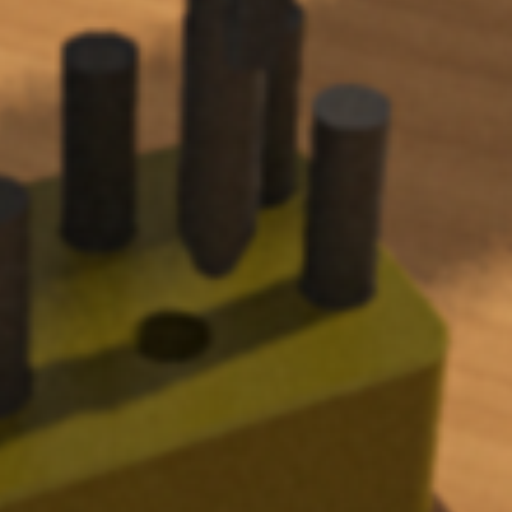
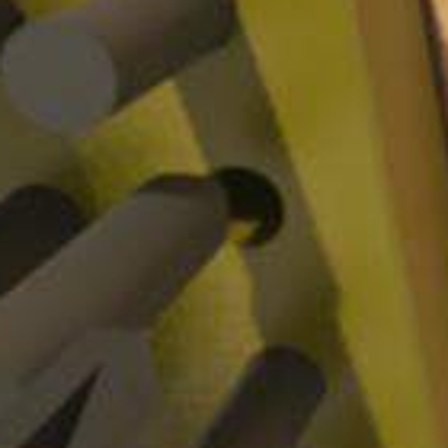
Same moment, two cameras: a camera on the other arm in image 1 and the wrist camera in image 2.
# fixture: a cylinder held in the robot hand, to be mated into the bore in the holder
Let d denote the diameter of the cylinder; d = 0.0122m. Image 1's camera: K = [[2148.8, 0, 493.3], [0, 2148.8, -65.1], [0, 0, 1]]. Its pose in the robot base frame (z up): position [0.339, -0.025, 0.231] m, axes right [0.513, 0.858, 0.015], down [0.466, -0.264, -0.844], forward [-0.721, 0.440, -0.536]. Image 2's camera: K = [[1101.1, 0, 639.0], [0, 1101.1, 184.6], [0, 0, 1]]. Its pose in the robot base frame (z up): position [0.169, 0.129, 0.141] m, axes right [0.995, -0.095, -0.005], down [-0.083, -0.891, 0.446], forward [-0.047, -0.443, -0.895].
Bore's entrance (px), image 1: [171, 336]
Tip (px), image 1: [215, 266]
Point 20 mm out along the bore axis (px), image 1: [174, 232]
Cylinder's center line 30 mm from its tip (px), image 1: [222, 102]
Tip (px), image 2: [203, 196]
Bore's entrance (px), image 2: [240, 207]
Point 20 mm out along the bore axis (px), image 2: [184, 267]
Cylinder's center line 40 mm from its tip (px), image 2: [44, 347]
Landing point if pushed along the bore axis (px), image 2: [236, 164]
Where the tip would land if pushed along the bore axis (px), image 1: [212, 328]
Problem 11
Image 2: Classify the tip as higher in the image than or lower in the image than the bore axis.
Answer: Higher
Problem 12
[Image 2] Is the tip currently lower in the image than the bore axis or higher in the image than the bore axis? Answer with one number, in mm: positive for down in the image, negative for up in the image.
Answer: -6.5
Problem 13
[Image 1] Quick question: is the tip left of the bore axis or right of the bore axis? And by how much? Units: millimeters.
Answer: Right, 6.2 mm
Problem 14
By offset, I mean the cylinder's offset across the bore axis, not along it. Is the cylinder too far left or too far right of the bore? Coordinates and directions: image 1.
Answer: right
